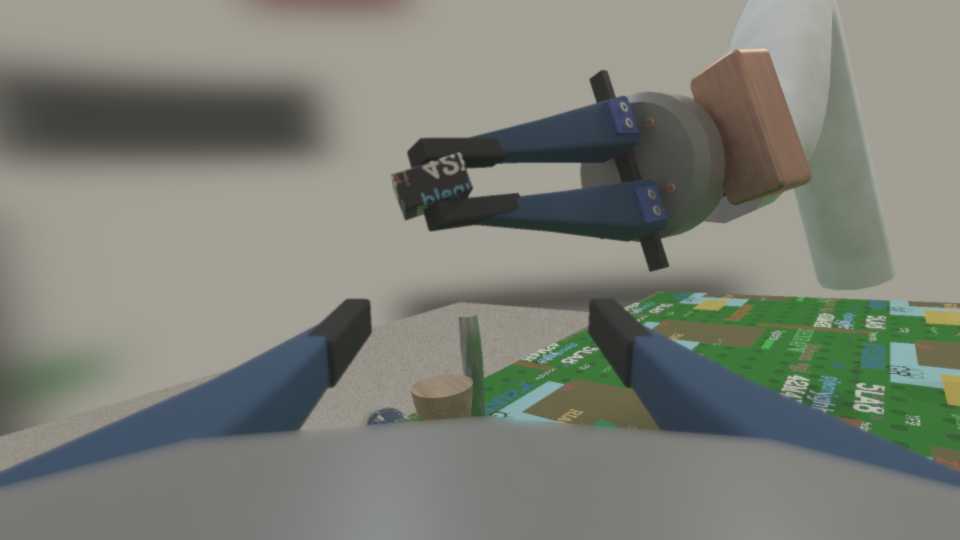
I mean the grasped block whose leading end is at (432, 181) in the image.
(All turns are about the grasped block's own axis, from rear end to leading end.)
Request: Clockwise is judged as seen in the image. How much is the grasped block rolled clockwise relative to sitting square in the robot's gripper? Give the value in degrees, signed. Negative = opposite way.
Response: -5

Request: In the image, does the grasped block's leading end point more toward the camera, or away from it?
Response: Toward

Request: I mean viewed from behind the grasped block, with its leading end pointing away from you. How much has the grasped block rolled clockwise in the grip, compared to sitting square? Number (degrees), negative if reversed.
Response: 5

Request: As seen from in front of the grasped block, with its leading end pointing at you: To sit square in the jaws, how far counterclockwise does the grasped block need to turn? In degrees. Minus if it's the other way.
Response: -5

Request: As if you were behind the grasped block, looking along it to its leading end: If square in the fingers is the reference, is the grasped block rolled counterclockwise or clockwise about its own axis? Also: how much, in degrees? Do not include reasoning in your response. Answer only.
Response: 5° clockwise
